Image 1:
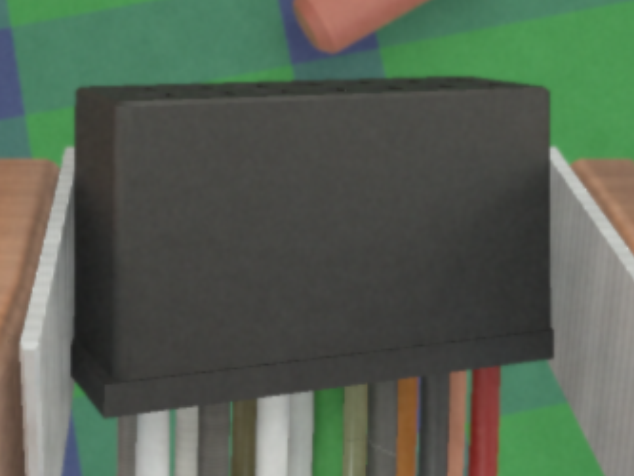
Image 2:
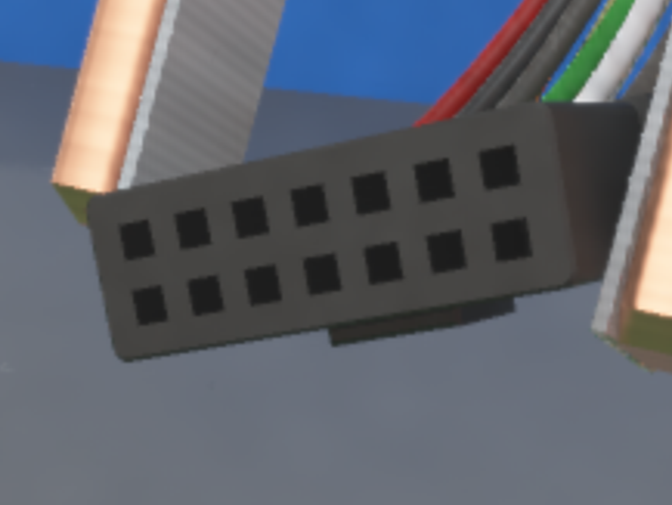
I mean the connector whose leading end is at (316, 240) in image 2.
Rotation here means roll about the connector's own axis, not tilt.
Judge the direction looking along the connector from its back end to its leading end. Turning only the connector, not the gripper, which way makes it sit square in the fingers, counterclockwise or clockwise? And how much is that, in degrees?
20° counterclockwise
